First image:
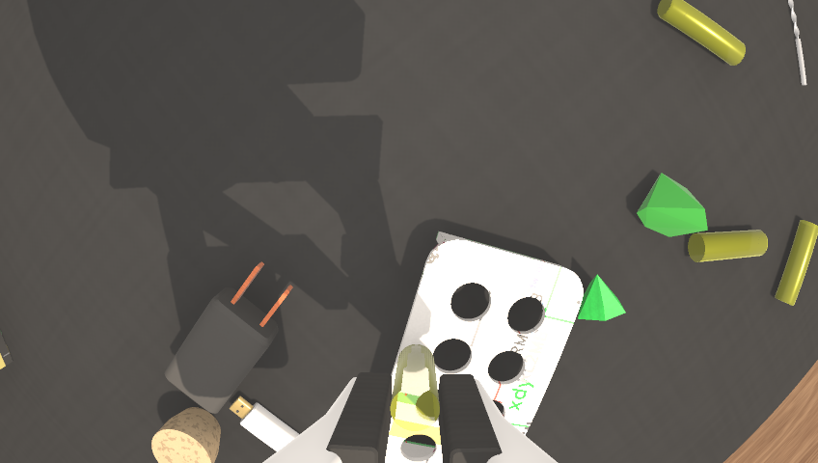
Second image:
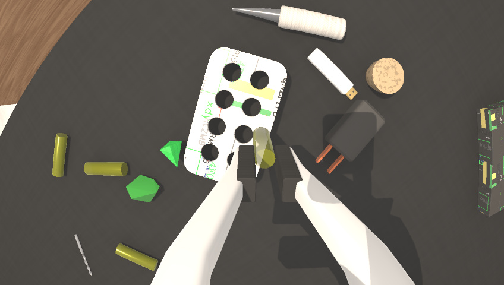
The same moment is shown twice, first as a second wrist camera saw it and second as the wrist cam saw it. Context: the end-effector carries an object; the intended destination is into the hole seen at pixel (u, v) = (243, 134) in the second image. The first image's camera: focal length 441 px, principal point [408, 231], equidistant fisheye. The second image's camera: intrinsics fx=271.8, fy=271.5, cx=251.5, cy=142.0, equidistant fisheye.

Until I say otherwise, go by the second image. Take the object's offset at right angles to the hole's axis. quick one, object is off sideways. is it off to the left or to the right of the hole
to the right

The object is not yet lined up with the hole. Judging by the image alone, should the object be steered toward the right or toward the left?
Toward the left

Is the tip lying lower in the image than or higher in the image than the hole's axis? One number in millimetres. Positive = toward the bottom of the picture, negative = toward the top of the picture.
-0.2

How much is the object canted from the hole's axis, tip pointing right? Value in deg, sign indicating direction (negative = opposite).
-4

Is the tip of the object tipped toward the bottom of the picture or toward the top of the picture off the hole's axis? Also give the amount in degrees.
up, 10°

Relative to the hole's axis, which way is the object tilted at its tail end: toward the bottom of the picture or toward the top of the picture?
down
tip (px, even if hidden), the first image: [416, 360]
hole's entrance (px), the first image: [452, 357]
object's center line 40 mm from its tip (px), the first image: [415, 407]
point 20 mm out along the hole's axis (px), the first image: [461, 386]
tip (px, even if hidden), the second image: [260, 134]
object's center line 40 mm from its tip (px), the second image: [264, 157]
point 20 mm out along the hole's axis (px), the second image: [241, 139]
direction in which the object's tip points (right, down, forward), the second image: [-0.02, -0.35, 0.94]
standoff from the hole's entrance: 1.1 mm
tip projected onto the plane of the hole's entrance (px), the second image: [260, 134]
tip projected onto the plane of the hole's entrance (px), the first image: [415, 359]

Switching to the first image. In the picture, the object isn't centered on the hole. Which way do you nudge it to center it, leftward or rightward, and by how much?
Rightward, 12.0 mm

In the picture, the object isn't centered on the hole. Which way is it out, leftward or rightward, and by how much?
Leftward, 12.0 mm
